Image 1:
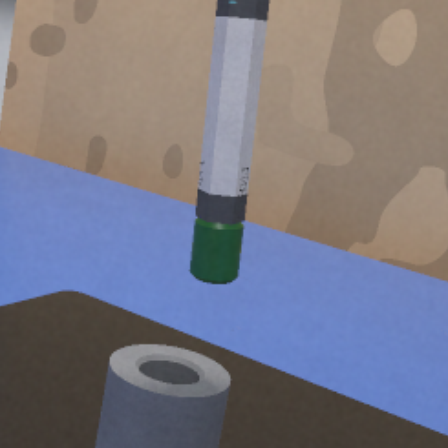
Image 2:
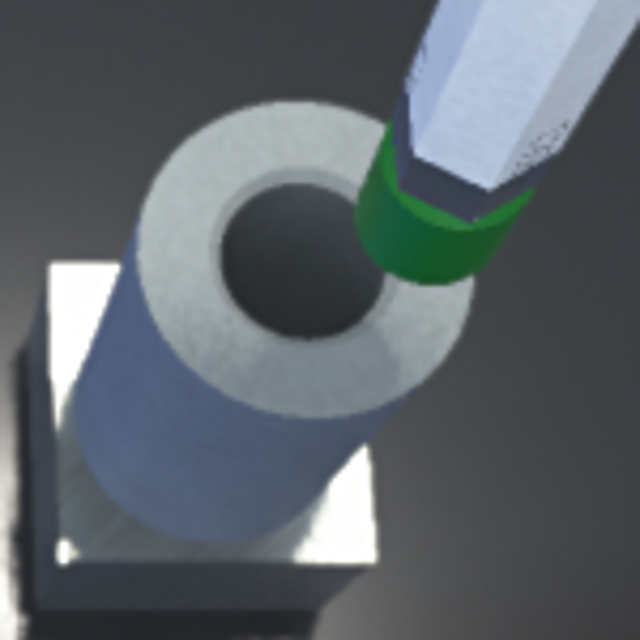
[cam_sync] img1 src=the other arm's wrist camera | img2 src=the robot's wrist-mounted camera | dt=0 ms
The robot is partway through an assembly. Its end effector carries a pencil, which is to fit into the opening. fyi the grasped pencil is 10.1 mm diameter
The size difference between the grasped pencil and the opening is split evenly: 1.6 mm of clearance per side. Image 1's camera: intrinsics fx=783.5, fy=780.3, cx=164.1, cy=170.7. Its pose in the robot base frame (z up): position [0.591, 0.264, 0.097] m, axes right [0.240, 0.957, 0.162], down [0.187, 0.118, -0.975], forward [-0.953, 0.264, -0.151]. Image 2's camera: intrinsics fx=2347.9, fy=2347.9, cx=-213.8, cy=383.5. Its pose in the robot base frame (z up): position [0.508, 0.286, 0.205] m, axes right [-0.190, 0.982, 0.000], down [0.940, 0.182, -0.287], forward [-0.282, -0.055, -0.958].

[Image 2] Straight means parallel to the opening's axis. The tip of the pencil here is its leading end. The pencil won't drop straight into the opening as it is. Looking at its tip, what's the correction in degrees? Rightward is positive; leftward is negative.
-4°
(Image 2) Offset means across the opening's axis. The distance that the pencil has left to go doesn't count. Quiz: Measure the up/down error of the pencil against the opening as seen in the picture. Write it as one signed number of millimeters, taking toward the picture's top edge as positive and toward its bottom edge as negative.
-5.6 mm
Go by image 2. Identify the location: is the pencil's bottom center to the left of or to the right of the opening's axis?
Right
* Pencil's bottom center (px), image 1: x=213, y=277
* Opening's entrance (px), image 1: x=170, y=368
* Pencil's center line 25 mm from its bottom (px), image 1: x=226, y=159
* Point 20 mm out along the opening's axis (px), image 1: x=185, y=281
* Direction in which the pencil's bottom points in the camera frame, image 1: [-0.09, 0.98, 0.17]
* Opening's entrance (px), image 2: x=305, y=256
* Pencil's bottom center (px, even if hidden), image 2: x=426, y=222
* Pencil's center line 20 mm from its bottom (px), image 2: x=487, y=104
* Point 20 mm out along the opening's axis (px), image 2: x=364, y=161
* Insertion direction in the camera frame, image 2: [0.00, 0.29, 0.96]
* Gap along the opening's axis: 22.7 mm
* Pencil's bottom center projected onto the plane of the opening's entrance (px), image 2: x=351, y=324
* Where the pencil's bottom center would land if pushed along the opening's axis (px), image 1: x=195, y=379
